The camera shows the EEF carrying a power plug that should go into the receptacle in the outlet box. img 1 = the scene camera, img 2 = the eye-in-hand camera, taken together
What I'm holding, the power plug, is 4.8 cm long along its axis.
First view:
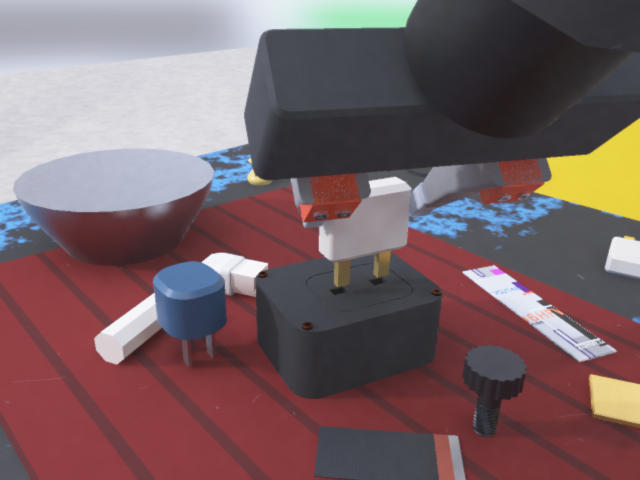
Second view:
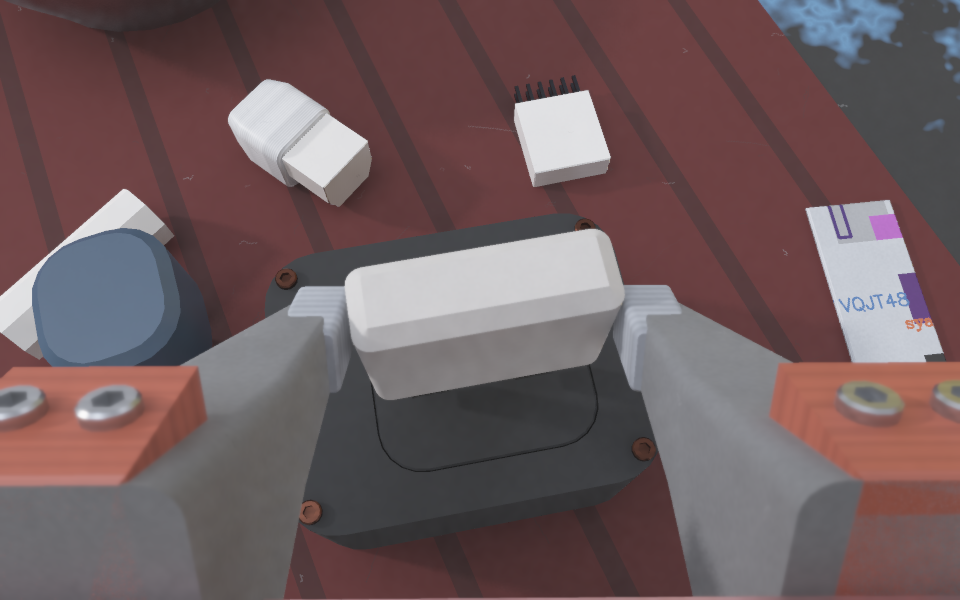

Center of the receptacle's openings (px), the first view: [359, 285]
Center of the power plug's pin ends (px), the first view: [361, 280]
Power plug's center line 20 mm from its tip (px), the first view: [363, 242]
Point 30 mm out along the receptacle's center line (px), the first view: [362, 229]
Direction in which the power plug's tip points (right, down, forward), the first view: [-0.02, 0.91, 0.42]
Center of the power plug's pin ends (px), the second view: [483, 374]
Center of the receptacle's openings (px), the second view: [480, 372]
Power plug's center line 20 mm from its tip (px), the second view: [483, 342]
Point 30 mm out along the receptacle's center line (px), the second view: [480, 323]
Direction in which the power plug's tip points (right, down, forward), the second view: [0.00, 0.38, 0.93]
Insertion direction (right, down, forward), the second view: [0.00, 0.38, 0.93]
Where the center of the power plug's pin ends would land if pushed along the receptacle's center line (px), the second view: [483, 379]
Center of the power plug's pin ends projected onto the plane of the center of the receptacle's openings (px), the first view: [361, 286]
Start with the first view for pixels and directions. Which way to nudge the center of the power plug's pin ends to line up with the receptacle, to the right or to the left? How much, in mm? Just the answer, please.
1 mm left
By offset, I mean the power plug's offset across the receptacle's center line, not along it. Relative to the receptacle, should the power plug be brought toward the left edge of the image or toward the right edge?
It should be brought toward the left edge.
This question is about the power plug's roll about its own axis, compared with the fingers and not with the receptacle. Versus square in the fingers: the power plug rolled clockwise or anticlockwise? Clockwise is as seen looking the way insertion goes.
Anticlockwise
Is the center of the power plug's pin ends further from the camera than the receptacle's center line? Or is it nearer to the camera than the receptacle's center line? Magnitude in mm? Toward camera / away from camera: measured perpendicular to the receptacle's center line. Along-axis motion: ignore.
1 mm nearer
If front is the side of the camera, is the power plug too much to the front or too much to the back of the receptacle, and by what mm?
Too much to the front, 1 mm.
